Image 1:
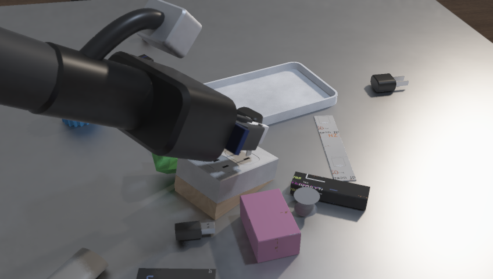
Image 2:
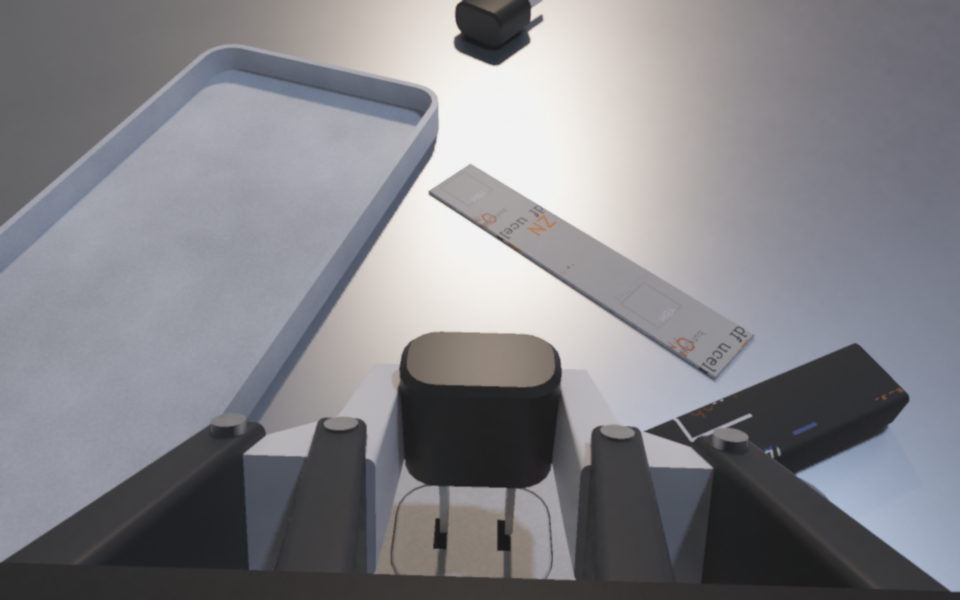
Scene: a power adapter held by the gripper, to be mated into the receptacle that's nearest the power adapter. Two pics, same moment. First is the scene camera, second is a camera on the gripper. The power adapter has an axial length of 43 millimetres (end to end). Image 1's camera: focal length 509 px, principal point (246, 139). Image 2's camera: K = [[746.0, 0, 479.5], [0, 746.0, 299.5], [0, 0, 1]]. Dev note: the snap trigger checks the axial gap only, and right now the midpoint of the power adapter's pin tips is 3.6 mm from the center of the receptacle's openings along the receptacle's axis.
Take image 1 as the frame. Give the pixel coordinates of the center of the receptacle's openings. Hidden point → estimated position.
(242, 155)
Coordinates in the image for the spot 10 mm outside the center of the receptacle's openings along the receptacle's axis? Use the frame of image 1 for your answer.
(243, 146)
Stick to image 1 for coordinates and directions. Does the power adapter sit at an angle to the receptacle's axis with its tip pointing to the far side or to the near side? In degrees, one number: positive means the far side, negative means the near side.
1
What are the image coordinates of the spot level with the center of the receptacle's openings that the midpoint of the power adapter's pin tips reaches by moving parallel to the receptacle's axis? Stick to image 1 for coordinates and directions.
(242, 156)
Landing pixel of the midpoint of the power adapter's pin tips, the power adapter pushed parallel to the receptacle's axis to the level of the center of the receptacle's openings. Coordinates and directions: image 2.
(476, 532)
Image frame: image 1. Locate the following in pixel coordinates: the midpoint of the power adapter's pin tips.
(243, 152)
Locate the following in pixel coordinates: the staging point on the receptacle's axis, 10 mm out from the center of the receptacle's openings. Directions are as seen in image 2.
(473, 501)
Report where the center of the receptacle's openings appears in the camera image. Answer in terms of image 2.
(472, 534)
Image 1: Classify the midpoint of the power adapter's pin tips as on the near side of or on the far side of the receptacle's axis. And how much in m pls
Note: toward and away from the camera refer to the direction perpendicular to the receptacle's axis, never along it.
Near side, 0.0002 m
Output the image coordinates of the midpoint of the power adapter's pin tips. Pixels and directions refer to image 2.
(476, 521)
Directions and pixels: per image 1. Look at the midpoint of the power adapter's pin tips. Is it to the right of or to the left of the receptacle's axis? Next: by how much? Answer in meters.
Right, 0.0009 m
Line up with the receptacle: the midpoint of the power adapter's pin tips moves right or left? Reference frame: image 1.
Left
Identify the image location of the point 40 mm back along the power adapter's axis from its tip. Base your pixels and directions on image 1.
(249, 115)
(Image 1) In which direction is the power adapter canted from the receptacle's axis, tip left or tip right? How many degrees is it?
Right, 1°
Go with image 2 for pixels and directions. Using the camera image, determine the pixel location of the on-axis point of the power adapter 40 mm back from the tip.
(480, 372)
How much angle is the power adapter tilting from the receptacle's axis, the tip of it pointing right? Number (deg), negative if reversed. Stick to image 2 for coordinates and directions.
0
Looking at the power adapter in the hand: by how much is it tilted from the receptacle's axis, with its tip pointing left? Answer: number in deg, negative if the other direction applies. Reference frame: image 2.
0
